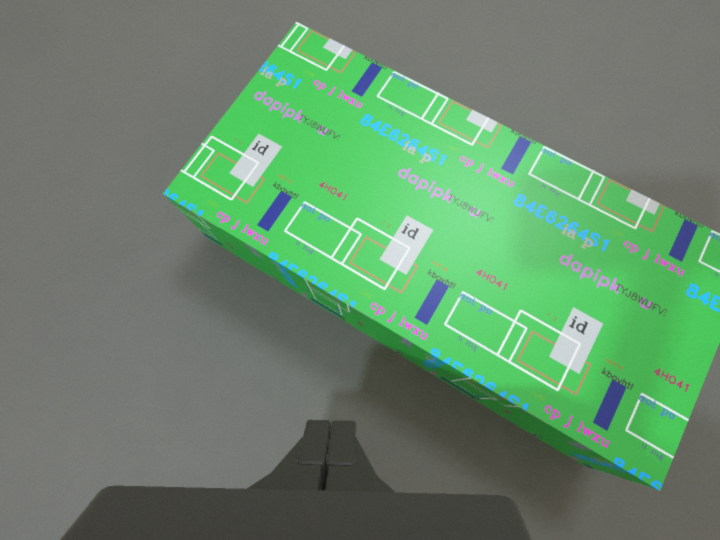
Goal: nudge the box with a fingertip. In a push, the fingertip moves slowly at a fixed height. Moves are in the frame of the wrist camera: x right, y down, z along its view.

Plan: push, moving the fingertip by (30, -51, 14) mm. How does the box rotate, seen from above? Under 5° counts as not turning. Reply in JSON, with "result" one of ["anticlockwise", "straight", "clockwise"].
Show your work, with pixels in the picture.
The push goes from (331, 436) to (426, 264).
In the picture, it goes mostly up.
The center of mass is at (440, 244). Projected to the push's height, it's at (447, 229).
The push's line passes through the center of mass.
Pushing up, through the center of mass, slides it with almost no turn.
Answer: {"result": "straight"}

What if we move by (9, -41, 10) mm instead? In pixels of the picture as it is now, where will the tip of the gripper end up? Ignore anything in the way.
(362, 295)

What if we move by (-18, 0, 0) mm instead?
(271, 436)

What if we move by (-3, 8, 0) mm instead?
(322, 463)

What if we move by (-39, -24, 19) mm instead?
(219, 345)

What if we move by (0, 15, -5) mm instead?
(330, 497)
